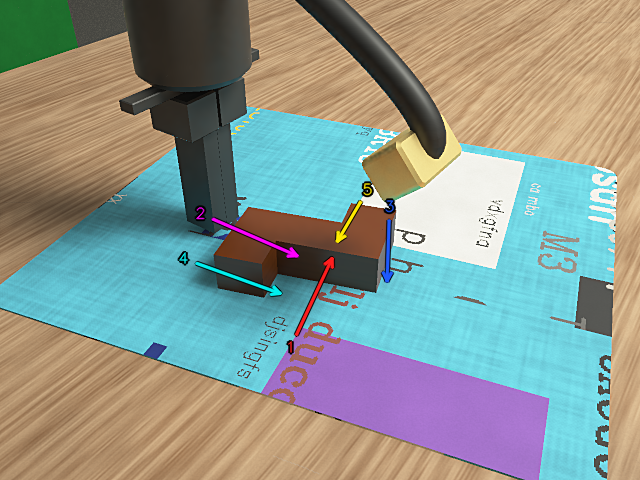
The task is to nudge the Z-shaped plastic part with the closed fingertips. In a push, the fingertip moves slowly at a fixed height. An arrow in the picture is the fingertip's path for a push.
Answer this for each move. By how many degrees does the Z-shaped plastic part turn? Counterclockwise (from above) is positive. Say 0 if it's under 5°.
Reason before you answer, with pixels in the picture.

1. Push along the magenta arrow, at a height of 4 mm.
Center of mass: [309, 248]
Path: [213, 219] to [296, 255]
Looking along the push, its line passes 2 mm right of the center of mass.
That leaves almost no lever to turn it.
Answer: 0
